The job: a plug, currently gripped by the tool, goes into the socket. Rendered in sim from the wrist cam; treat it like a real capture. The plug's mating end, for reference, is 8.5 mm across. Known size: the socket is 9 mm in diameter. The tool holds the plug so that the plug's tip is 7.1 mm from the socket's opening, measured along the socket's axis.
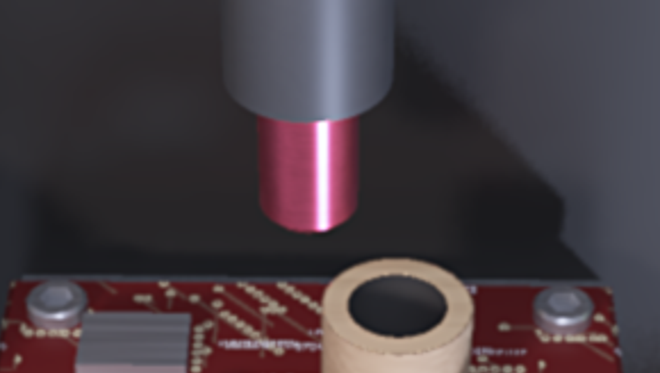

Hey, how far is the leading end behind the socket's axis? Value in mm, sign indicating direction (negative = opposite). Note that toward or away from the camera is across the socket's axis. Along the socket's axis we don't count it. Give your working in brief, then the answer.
Leading end at (308, 211), socket at (397, 306)
Gap along the axis ≈ 7.1 mm
Pushed straight in, it lands at (309, 275)
Its miss has a component of 29.4 px away from the viewer
Scale that way ≈ 7.09 px/mm
Offset = 29.4 / 7.09 = 4.1 mm
Final answer: +4.1
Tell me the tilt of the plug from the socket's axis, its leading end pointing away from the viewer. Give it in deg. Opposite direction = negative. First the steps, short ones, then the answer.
If it were straight, the plug would be seen about 53° from end-on
It's seen about 53° from end-on
Its back end leans 53 - 53 = 0°
Final answer: 0
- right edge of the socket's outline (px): (448, 306)
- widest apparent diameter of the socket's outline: 101 px
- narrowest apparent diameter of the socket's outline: 64 px
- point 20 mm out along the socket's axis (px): (402, 114)
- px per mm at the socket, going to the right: 11.3
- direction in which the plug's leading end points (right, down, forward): [-0.02, 0.69, 0.72]
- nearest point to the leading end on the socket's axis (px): (399, 241)
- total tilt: 0 deg
